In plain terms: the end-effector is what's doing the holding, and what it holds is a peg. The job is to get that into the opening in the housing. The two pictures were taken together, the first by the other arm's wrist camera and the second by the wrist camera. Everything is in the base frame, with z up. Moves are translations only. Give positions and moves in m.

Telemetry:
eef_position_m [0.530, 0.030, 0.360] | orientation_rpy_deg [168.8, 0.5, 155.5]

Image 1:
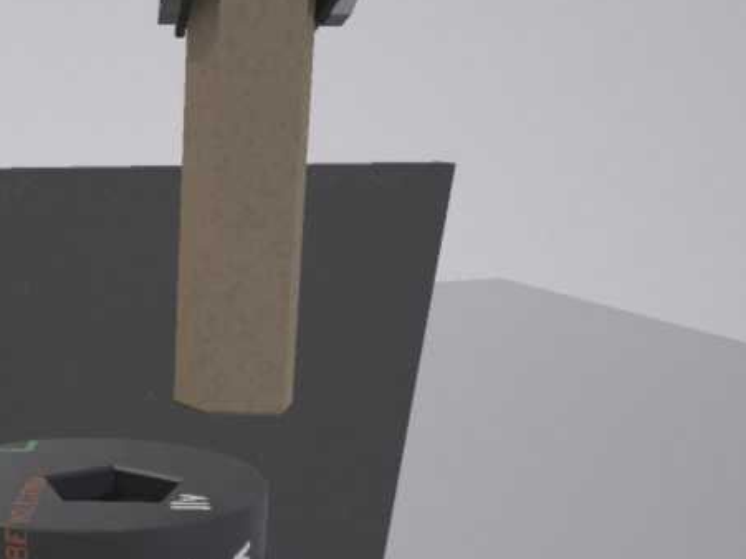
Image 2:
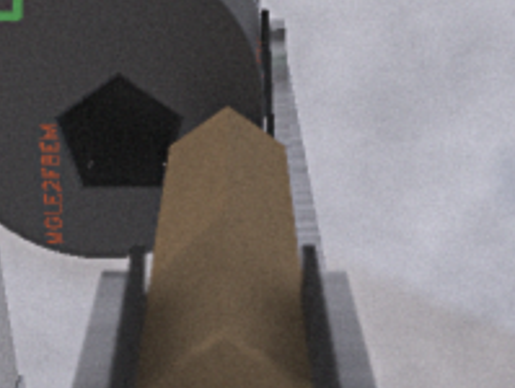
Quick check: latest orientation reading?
[168.8, 0.5, 155.5]
